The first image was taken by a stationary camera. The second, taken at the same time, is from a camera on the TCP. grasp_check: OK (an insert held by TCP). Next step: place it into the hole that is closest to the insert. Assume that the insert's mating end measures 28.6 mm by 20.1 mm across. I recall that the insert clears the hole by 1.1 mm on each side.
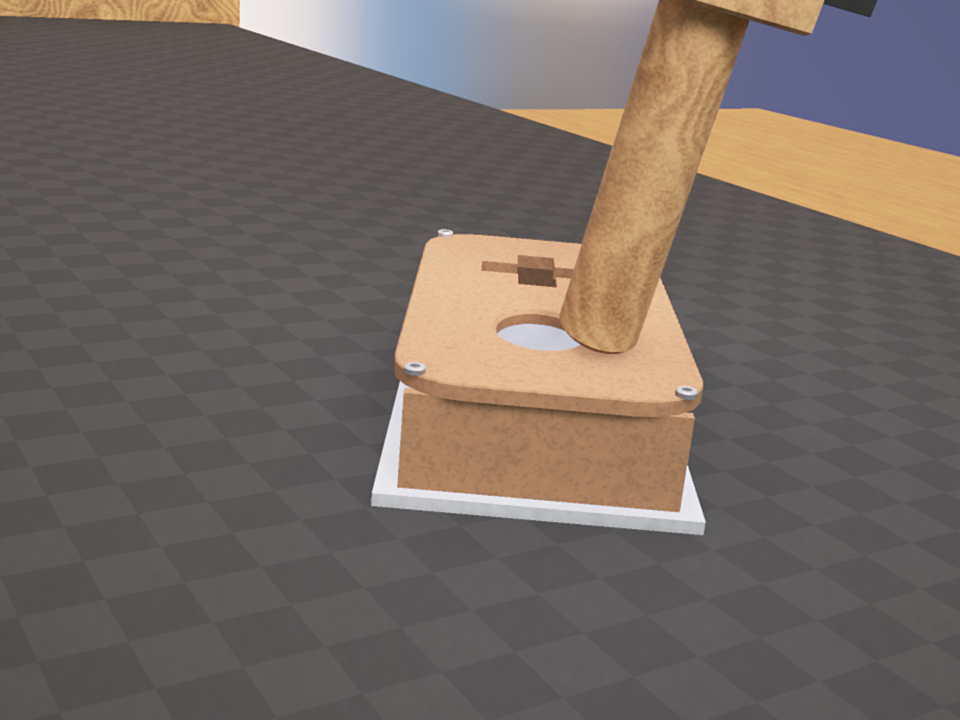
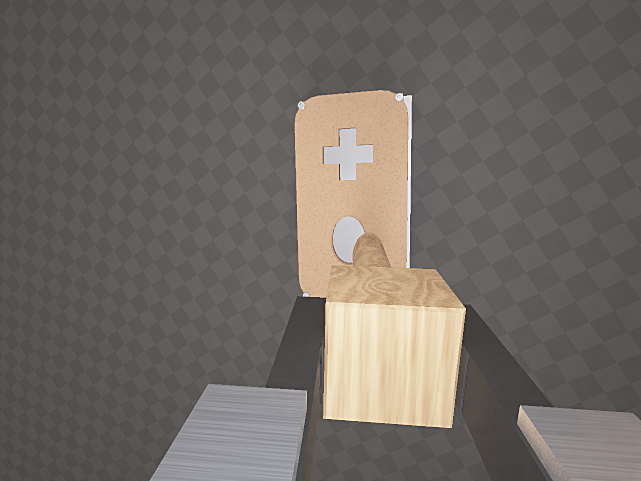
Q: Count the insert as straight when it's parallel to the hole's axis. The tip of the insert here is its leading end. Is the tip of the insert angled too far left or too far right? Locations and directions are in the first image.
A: Too far left
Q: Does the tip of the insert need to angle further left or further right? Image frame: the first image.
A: Further right
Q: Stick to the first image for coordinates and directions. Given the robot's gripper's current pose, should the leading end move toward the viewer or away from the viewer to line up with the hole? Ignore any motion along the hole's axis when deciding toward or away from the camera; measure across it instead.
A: Away
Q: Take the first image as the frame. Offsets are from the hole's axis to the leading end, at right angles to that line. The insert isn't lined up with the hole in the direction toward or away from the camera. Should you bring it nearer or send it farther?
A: Farther
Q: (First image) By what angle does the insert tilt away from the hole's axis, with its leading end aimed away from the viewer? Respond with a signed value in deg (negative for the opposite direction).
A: 4
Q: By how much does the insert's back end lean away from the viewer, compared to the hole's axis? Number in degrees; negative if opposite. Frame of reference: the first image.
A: -4
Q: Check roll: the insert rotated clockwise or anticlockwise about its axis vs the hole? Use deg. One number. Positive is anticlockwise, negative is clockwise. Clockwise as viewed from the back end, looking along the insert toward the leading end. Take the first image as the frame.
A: -3
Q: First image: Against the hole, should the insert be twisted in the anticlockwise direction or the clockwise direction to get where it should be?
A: anticlockwise
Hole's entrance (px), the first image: (540, 328)
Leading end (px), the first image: (597, 330)
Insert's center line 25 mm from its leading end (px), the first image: (628, 237)
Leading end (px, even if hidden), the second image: (367, 254)
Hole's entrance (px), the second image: (347, 240)
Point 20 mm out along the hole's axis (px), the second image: (341, 245)
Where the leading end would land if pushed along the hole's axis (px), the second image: (368, 253)
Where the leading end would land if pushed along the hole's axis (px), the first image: (595, 344)
